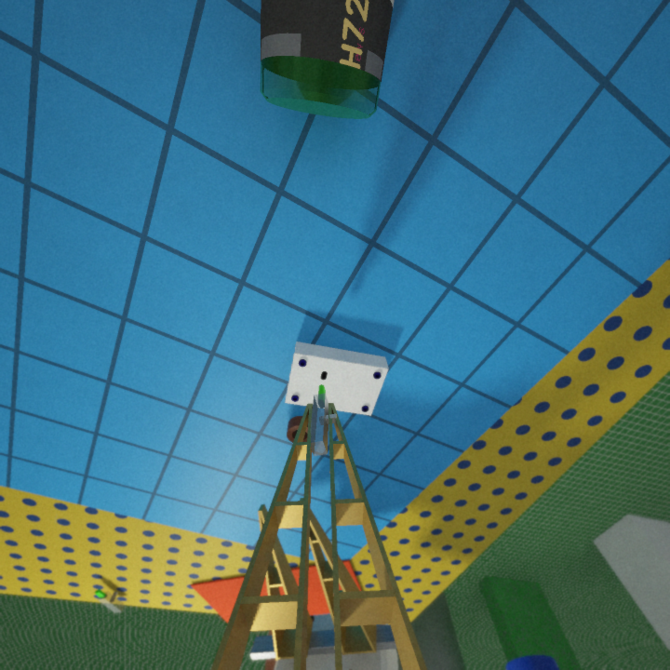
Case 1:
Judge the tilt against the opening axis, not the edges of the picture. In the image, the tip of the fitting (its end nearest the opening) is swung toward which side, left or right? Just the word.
right
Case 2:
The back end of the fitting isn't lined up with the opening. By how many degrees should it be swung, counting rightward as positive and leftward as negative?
+2.2°
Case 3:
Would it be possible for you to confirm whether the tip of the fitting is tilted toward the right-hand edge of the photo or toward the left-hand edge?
It is tilted toward the right-hand edge.
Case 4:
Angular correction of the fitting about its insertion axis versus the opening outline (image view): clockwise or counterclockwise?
clockwise
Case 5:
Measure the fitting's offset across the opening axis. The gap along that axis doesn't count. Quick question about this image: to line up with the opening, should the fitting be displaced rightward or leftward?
It should be displaced rightward.
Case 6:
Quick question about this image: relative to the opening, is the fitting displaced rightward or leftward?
It's displaced leftward.
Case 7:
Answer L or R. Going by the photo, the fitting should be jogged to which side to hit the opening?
R
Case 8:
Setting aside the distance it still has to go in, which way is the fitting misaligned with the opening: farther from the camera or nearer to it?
Nearer
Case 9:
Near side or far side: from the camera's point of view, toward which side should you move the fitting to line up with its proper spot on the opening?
Far side
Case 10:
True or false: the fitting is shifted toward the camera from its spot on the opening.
True
